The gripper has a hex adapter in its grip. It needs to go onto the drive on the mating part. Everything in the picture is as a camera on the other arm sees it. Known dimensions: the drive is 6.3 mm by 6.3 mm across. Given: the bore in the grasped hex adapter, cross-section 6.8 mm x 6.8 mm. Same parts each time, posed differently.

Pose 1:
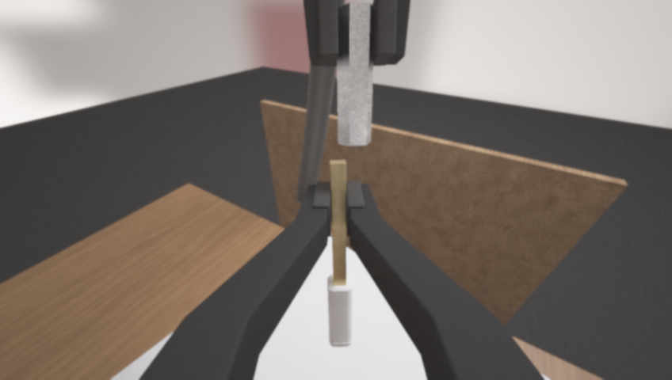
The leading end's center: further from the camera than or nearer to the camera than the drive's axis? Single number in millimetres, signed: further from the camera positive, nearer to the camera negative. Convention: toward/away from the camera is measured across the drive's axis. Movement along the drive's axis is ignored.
8

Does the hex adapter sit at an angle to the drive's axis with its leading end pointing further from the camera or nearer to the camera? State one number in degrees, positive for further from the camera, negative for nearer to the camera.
0
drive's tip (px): [337, 161]
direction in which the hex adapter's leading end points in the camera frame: [0.02, 0.94, 0.35]
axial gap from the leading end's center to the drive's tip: 6 mm

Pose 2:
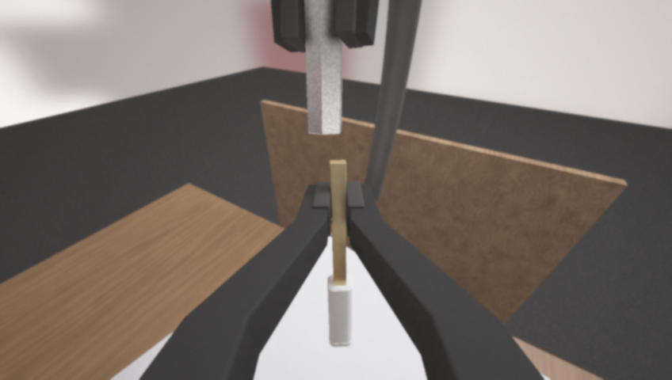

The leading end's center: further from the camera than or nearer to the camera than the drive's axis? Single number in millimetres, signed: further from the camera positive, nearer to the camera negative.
3

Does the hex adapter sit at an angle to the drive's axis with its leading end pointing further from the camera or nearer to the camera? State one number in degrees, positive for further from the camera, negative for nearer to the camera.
-1
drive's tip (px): [337, 161]
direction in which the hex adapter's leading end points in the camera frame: [0.00, 0.94, 0.34]
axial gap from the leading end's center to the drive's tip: 11 mm

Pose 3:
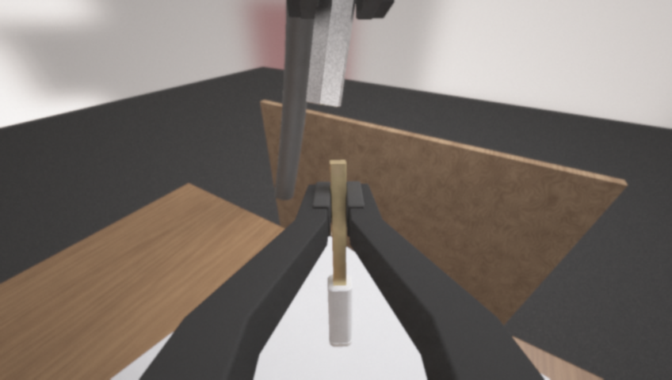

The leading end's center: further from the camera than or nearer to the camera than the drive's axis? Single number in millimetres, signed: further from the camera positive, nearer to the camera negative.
3

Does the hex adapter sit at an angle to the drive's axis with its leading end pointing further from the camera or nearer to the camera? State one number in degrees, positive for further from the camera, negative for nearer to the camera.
0
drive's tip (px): [337, 161]
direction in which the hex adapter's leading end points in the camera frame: [-0.15, 0.93, 0.34]
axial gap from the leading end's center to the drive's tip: 22 mm

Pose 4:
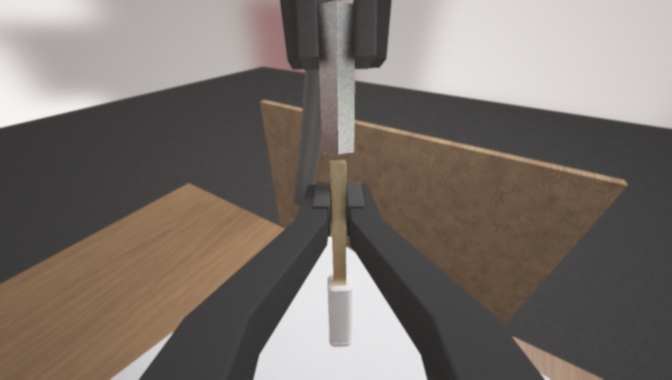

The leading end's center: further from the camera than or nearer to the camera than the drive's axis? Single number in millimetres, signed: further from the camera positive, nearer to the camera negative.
0

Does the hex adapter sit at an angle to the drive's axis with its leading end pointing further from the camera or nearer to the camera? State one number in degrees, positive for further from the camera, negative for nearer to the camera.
0
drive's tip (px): [337, 161]
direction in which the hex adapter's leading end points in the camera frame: [0.02, 0.94, 0.35]
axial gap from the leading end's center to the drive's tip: 4 mm
